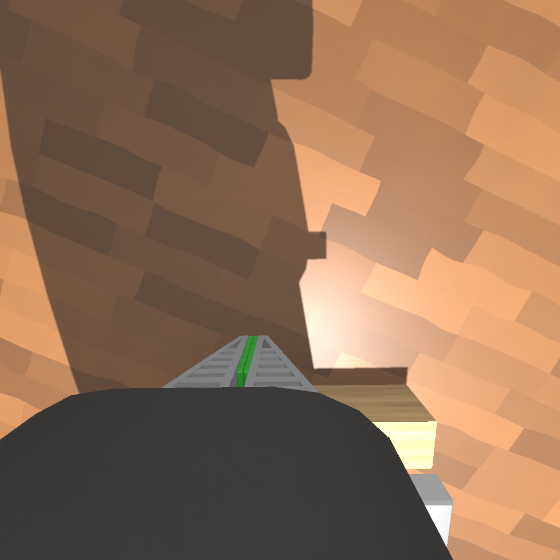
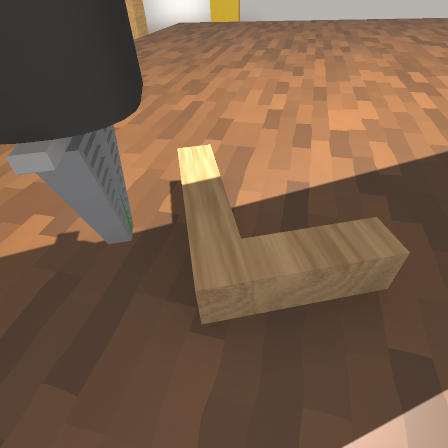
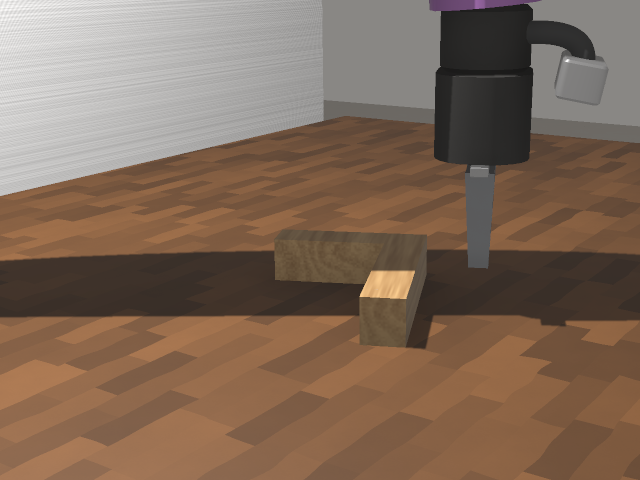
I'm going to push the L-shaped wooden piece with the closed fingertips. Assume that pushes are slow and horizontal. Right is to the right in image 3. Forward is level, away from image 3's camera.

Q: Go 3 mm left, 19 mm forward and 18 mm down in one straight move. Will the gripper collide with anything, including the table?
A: No
